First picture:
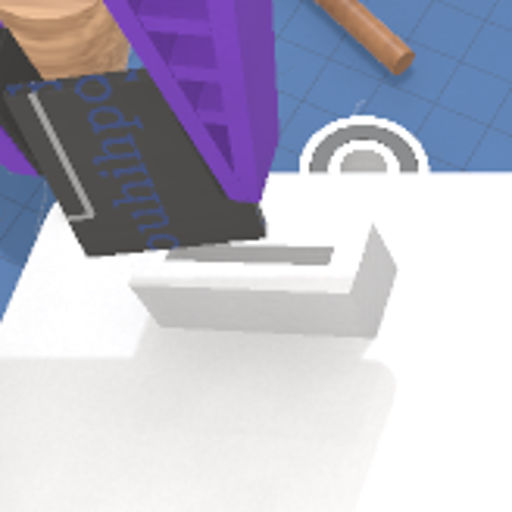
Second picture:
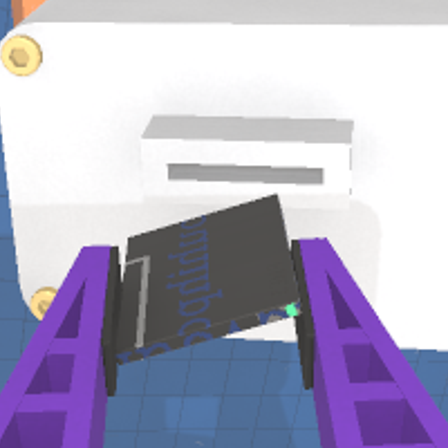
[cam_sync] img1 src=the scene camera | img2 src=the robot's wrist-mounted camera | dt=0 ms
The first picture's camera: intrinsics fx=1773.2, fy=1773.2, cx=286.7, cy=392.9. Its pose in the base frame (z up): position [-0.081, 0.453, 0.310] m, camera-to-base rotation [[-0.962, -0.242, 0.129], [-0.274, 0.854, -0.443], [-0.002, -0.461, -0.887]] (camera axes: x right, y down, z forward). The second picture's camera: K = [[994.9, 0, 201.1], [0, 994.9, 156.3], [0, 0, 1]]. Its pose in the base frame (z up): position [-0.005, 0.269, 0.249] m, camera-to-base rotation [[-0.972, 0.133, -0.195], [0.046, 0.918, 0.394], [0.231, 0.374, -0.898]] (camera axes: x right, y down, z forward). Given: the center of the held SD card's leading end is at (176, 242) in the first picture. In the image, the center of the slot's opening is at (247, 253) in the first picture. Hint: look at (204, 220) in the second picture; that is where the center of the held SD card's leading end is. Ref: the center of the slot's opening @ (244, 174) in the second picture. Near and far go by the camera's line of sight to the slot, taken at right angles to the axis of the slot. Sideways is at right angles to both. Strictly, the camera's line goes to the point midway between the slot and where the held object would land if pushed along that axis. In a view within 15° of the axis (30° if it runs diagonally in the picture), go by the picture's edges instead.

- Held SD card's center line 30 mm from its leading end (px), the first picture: (109, 89)
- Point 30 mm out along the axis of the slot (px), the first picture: (152, 107)
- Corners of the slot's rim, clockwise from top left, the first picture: (171, 242), (335, 247), (328, 265), (164, 260)
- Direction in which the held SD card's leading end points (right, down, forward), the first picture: [0.21, 0.52, 0.83]
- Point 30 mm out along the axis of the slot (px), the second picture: (218, 267)
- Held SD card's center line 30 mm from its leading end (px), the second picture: (207, 325)
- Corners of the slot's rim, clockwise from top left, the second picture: (167, 163), (323, 167), (323, 185), (168, 179)
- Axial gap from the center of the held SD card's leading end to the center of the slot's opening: 8.3 mm
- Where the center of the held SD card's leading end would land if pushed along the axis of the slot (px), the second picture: (211, 197)
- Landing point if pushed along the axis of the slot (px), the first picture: (202, 279)

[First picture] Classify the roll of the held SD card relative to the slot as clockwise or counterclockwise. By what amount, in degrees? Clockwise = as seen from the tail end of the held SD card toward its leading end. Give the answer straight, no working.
Counterclockwise, 16°

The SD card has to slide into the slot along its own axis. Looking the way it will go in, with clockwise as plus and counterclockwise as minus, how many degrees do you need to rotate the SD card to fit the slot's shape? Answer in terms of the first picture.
+16°

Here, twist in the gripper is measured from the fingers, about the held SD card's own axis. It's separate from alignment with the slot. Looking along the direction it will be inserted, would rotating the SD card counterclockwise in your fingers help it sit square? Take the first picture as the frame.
No

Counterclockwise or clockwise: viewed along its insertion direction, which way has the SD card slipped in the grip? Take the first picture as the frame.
It has slipped counterclockwise in the grip.

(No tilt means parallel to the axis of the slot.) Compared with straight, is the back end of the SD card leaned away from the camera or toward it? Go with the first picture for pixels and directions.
Toward the camera

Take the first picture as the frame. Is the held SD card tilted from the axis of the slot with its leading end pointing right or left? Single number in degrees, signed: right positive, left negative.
-7
